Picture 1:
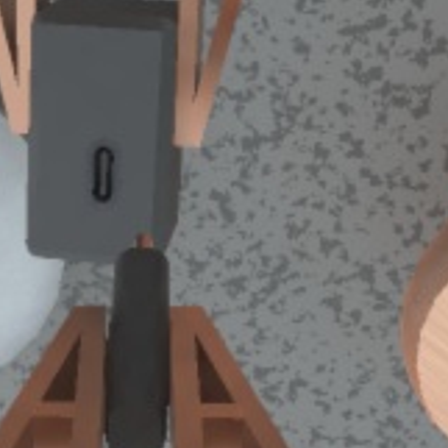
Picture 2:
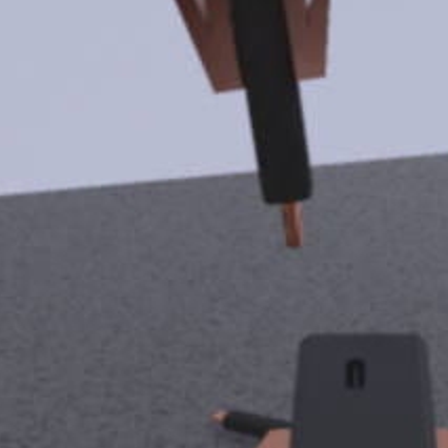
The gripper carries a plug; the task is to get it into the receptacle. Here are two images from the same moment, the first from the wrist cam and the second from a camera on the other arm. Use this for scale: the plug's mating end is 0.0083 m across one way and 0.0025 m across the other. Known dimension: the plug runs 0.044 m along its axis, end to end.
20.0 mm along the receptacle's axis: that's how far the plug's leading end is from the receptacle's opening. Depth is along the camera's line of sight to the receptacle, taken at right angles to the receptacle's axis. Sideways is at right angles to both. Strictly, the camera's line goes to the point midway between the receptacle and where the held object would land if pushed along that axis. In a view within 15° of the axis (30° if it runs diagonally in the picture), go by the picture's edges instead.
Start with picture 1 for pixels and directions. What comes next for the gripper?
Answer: Swing the plug's back end 10° left and 5° towards the camera, pivoting on its tip. Move the plug 11.0 mm left and 1.9 mm towards the camera. Then push it straight in.

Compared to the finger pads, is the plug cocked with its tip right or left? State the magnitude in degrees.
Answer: right, 1°

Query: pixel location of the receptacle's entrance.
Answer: (102, 175)

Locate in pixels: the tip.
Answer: (143, 260)

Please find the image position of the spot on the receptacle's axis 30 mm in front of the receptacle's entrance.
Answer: (66, 228)

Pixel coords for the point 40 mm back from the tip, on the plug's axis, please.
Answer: (135, 418)

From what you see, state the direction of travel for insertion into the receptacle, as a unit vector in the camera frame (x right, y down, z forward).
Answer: [0.15, -0.32, 0.94]

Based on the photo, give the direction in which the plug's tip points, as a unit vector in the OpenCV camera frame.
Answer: [0.04, -0.47, 0.88]

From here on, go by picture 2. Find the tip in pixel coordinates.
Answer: (295, 240)

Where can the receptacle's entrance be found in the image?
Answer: (355, 374)

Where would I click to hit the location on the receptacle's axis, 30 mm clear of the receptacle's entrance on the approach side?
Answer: (354, 195)

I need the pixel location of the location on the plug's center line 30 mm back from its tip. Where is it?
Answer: (264, 32)

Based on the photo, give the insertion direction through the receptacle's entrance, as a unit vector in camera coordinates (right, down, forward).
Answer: [0.00, 0.82, 0.57]

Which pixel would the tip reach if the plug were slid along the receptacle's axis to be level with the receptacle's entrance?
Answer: (300, 352)

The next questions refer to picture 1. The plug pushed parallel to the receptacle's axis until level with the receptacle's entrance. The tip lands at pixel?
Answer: (160, 221)

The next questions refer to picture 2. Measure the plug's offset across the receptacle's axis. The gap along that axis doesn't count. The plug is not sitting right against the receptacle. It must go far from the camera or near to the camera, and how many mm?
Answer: Near to the camera, by 6.8 mm.

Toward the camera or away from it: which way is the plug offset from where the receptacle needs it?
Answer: Away

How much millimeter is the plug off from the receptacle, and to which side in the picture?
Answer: 8.8 mm to the left
